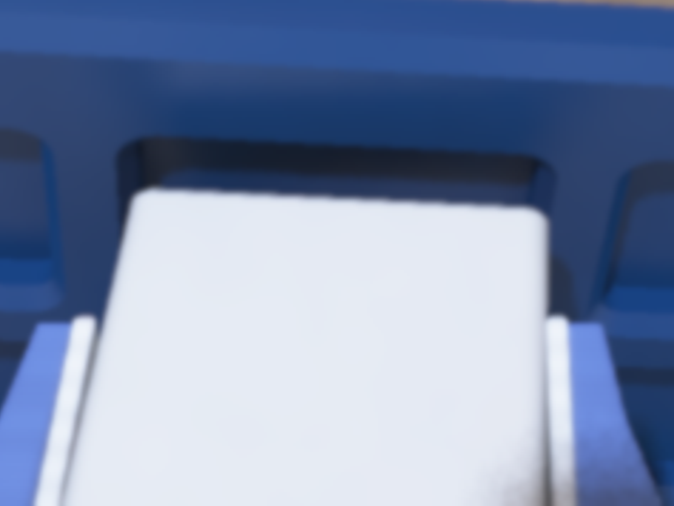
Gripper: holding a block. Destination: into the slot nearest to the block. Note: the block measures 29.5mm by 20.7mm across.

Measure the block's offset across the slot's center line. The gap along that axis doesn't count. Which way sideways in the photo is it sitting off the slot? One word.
right
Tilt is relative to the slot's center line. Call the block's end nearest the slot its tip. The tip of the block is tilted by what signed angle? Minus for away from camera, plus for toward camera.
+3°
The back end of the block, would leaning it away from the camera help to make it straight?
No
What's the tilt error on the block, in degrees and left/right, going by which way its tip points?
3° right
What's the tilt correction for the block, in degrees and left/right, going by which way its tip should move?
3° left
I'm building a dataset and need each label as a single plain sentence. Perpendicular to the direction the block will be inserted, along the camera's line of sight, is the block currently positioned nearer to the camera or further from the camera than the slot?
It is positioned nearer to the camera.
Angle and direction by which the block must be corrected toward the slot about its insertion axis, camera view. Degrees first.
4° clockwise
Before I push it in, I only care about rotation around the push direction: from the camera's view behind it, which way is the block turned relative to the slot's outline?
Counterclockwise
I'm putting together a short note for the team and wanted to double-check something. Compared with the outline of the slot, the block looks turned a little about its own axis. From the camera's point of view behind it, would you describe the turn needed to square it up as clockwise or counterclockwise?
Clockwise
